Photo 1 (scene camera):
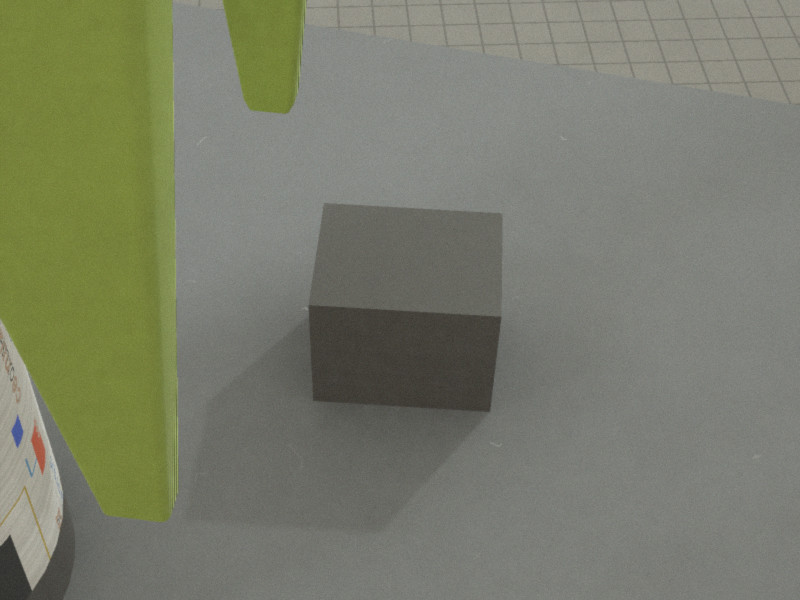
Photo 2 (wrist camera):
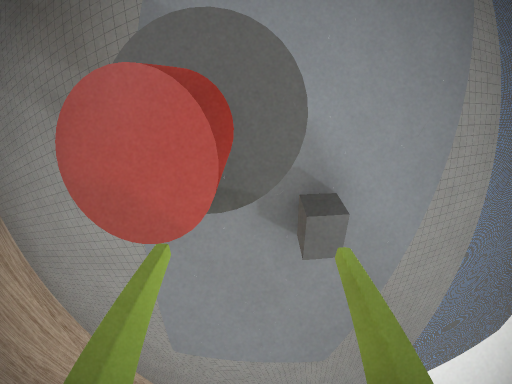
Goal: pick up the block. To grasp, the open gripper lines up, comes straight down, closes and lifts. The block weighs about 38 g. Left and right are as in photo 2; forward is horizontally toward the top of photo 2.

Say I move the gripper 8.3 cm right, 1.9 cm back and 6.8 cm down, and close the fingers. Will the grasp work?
No
